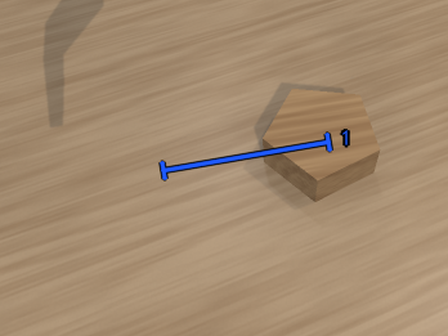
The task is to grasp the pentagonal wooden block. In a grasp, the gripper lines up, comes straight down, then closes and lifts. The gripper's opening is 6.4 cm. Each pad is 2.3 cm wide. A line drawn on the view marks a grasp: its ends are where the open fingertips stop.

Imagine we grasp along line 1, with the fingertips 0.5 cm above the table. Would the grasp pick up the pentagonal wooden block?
No
